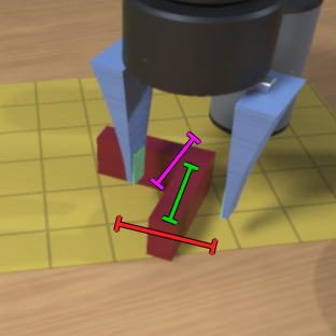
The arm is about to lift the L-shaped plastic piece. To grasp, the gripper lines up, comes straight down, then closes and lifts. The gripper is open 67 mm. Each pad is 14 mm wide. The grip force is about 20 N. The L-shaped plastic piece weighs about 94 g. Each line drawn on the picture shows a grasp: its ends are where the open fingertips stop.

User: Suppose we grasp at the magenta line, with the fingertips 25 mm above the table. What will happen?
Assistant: It's held firmly, and lifts cleanly.
